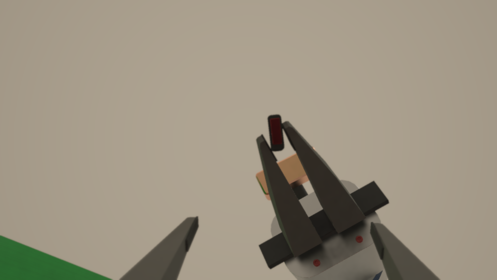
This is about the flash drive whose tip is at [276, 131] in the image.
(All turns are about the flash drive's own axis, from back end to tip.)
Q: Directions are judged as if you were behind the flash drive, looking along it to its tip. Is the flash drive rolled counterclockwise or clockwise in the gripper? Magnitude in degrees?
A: Counterclockwise, 23 degrees

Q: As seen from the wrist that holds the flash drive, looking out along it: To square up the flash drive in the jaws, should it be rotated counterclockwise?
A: No

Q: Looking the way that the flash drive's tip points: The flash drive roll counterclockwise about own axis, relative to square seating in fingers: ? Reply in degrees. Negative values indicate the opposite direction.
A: 23
